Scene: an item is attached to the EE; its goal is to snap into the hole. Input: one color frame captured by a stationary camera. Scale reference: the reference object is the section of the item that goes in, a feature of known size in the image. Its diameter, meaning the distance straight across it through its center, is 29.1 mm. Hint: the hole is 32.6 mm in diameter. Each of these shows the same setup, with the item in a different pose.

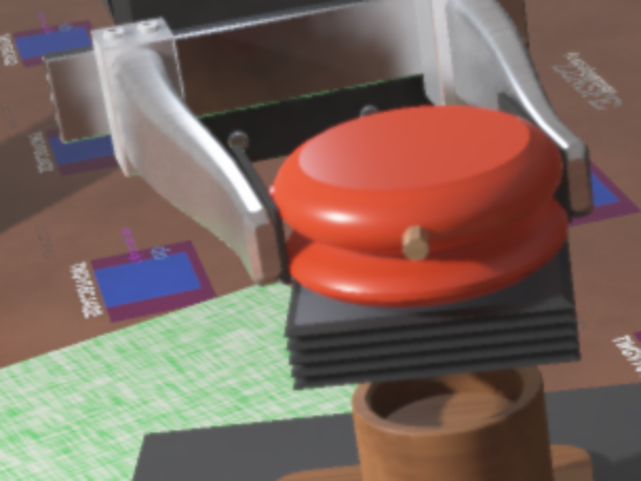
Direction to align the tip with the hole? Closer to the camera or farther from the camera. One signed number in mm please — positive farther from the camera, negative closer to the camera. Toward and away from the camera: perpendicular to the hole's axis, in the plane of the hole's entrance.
0.0

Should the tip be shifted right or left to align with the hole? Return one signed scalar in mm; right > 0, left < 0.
0.0

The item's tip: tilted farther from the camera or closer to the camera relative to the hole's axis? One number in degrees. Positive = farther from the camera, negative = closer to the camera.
0

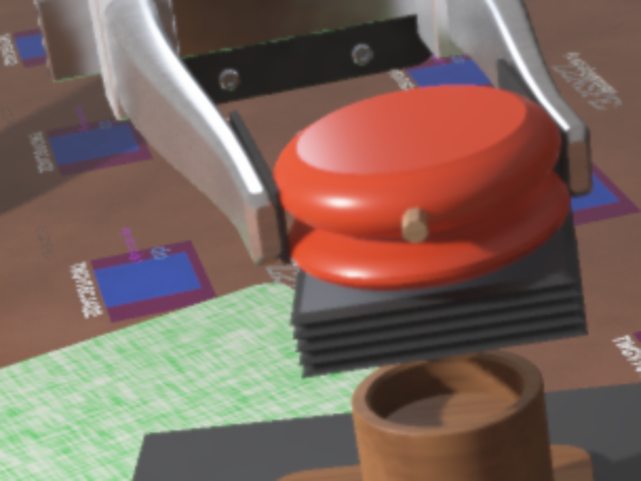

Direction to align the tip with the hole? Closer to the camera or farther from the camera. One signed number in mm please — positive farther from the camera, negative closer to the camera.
-1.2

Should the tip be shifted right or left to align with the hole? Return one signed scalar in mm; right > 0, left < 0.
-2.5

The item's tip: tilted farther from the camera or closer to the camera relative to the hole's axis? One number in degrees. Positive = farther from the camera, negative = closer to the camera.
0

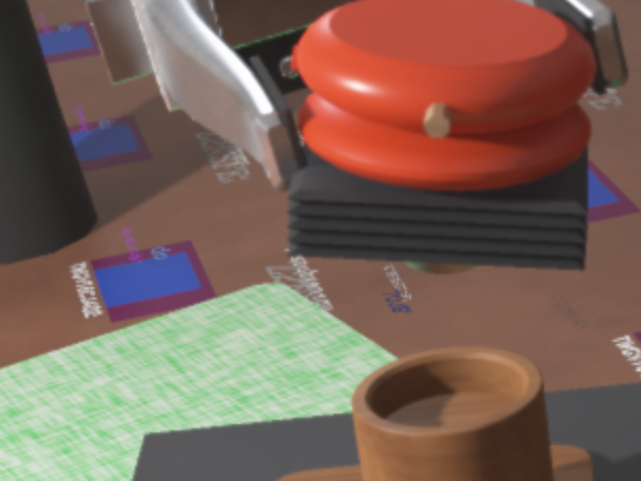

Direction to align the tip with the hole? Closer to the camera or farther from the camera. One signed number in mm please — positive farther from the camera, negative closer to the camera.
1.6

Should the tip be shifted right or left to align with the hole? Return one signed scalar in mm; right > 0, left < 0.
-2.5

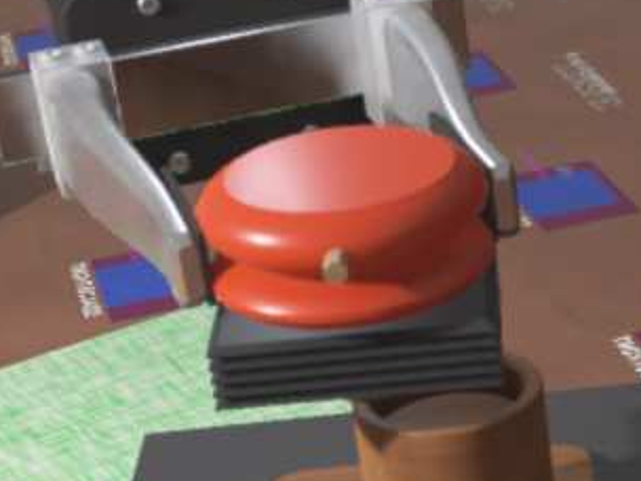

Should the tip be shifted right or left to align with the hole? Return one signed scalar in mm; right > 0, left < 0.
15.8

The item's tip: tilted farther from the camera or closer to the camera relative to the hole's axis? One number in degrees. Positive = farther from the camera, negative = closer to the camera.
0

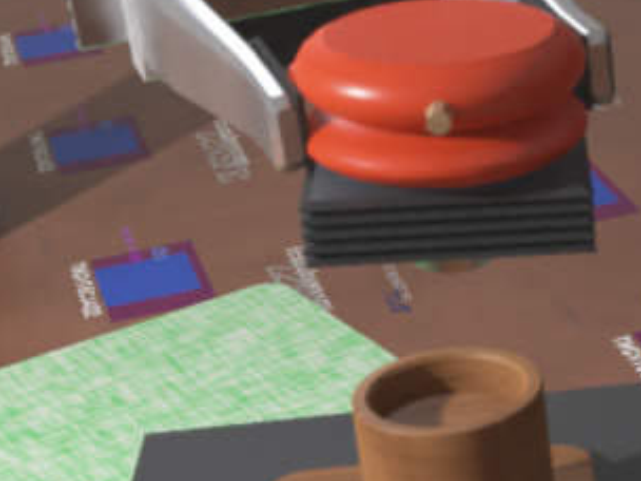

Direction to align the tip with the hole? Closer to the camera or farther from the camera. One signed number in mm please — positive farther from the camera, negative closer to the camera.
-5.8

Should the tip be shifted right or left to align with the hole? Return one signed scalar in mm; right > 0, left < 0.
-5.1

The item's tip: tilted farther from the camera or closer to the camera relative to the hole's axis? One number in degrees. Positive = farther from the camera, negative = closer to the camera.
-1

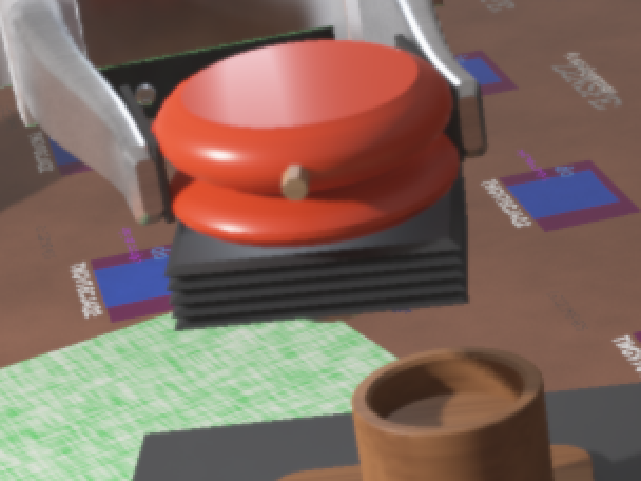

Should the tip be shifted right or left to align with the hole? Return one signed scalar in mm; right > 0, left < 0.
20.6

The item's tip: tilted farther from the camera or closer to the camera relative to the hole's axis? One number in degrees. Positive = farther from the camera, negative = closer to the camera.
2

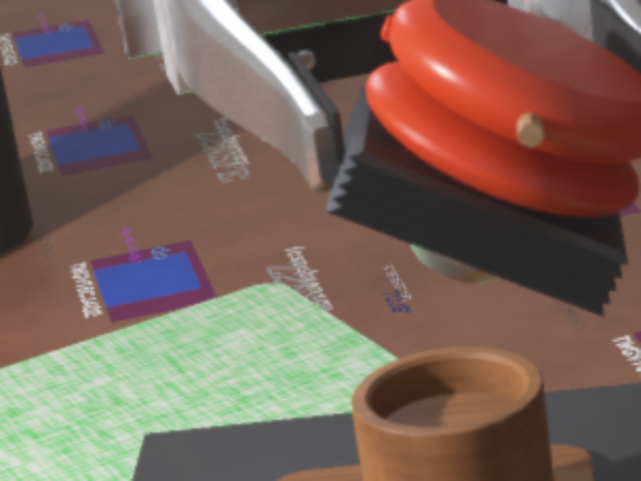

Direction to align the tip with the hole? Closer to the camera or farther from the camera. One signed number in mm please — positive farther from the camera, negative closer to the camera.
3.9

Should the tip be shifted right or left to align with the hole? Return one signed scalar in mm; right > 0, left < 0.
-4.1

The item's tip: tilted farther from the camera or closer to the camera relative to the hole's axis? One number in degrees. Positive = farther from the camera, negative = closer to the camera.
-1

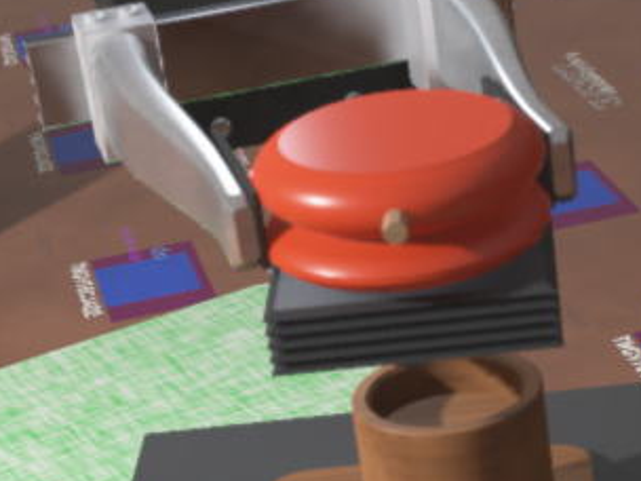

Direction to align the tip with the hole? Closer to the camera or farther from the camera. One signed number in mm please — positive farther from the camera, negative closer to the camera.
3.7

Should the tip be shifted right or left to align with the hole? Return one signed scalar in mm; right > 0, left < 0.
3.3

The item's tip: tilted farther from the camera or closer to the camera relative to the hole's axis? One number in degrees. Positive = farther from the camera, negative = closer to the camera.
0
